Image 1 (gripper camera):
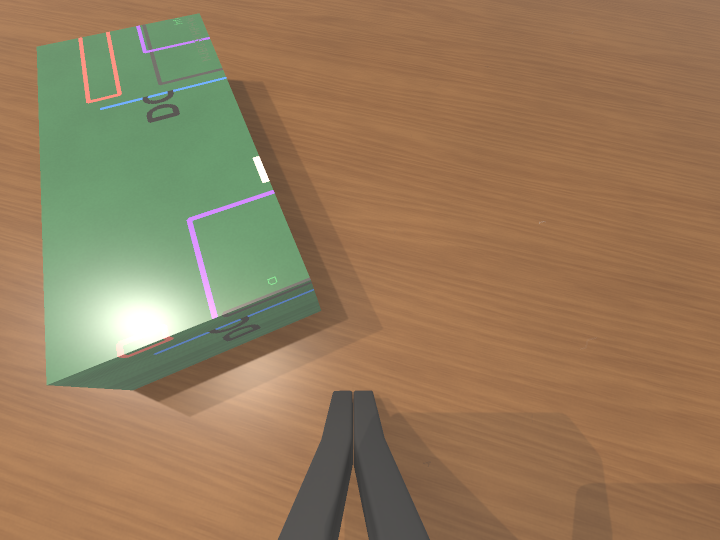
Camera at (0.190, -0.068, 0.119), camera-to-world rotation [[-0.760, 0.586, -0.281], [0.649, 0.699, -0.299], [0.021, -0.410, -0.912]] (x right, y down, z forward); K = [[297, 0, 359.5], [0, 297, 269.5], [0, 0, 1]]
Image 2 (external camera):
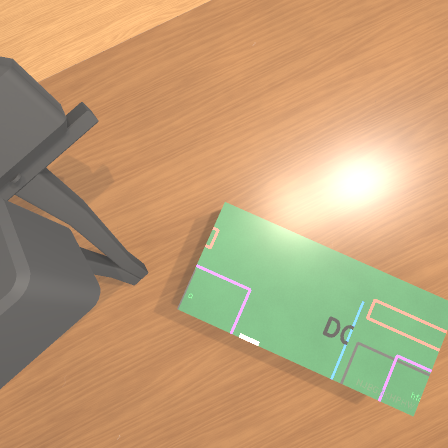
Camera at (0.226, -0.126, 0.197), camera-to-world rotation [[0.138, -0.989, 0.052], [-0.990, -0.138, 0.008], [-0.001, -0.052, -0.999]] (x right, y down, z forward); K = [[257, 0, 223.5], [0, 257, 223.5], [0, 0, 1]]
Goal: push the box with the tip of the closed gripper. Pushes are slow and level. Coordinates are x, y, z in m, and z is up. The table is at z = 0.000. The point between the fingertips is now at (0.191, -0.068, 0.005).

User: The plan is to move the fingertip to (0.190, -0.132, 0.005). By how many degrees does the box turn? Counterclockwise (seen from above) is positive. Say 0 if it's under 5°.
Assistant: 0
